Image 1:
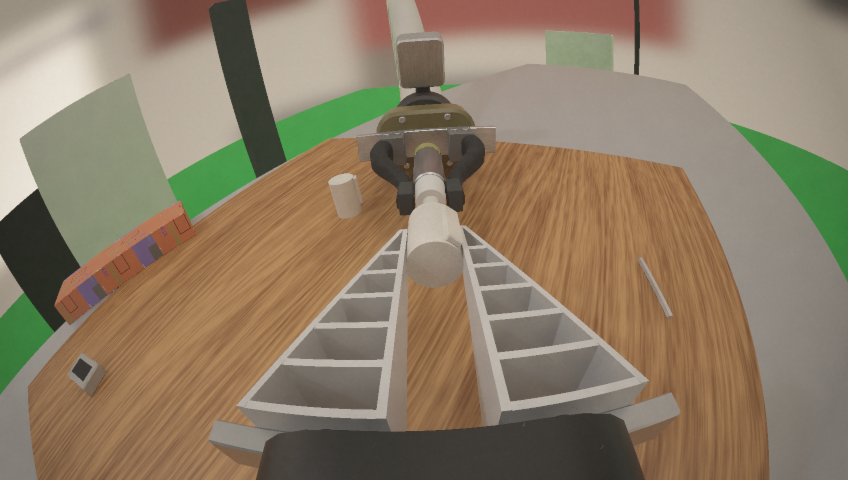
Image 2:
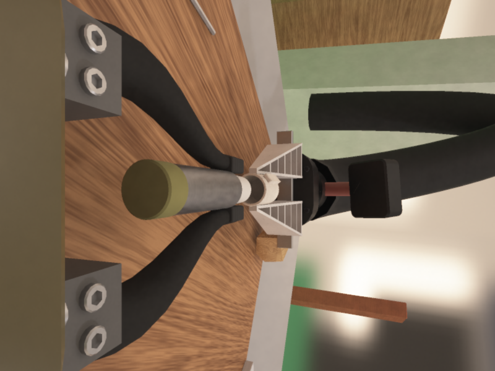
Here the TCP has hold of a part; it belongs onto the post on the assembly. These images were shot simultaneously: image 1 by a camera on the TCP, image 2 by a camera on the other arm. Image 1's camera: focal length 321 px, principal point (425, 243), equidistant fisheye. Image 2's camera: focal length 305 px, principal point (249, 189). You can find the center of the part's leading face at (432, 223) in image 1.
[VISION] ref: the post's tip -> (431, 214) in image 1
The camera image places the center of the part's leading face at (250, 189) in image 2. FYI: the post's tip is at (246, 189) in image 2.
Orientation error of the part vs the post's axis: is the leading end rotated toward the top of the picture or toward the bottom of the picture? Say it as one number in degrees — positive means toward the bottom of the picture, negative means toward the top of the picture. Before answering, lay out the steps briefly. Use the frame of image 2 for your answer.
Leading end at (250, 189)
20 mm back along its center line: (261, 189)
If it were straight, that would be at (261, 189)
The difference has a component of 0.0 px toward the top of the picture
At about 1.61 px/mm, that's 0.0 / 1.61 = 0.0 mm
Its tail end leans asin(0.0 / 20) = 0° that way
=> 0
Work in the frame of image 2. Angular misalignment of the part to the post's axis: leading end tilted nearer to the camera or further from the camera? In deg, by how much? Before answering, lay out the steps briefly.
Leading end at (250, 189)
20 mm back along its center line: (261, 189)
If it were straight, that would be at (261, 189)
The difference has a component of 0.0 px nearer to the camera
At about 1.54 px/mm, that's 0.0 / 1.54 = 0.0 mm
Its tail end leans asin(0.0 / 20) = 0° that way
=> 0°
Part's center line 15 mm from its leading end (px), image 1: (433, 243)
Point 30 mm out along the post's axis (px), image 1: (434, 257)
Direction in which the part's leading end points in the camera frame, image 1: [-0.01, -0.54, 0.84]
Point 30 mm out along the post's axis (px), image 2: (262, 189)
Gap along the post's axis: 6.9 mm
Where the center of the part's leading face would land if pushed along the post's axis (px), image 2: (246, 189)
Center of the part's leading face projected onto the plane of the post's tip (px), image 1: (431, 214)
